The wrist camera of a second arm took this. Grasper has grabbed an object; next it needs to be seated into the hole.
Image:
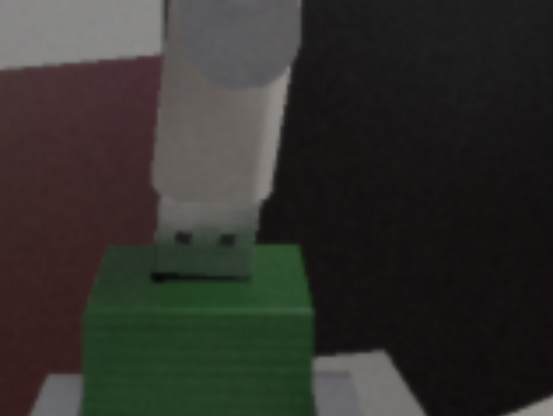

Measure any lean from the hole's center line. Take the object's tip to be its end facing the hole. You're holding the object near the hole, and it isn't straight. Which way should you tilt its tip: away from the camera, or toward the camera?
toward
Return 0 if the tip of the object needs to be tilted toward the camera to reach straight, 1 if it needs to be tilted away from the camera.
0
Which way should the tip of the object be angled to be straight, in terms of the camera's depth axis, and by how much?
Toward the camera, 20°
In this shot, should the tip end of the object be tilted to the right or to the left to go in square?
It should be tilted to the right.
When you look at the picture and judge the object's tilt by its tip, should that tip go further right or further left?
The tip should go further right.
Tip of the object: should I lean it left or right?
Right.
